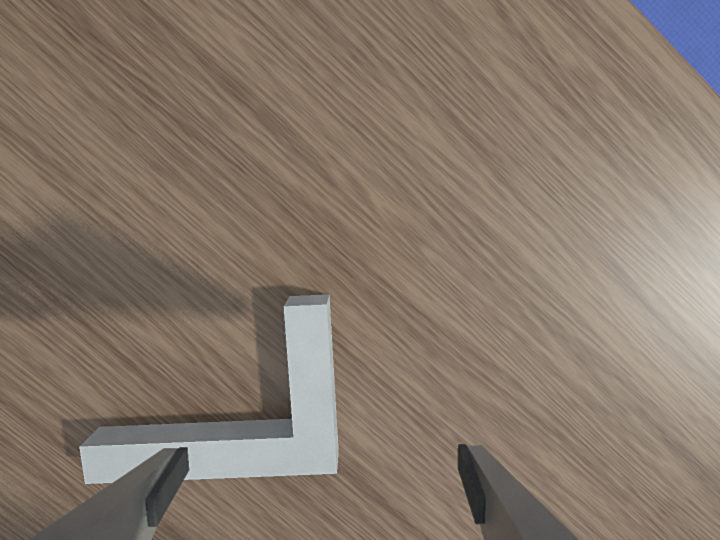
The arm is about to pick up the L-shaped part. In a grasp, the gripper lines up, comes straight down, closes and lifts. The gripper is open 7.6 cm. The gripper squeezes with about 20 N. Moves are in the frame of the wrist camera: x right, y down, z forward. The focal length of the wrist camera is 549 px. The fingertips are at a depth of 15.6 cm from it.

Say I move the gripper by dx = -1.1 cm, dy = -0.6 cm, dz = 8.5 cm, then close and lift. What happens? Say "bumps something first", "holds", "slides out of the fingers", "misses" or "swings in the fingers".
holds

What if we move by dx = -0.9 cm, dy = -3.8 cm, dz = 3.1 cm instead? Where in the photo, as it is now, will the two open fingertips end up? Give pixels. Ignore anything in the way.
[191, 315] and [414, 313]

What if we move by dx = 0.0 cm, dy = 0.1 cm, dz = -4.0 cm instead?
[129, 529] and [491, 526]

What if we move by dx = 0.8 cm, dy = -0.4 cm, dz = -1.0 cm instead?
[207, 456] and [494, 454]

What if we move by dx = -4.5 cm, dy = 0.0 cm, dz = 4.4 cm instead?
[102, 416] and [311, 414]

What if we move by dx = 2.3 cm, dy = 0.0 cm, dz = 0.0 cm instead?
[271, 458] and [539, 455]

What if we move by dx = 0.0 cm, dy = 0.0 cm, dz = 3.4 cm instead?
[219, 424] and [439, 422]
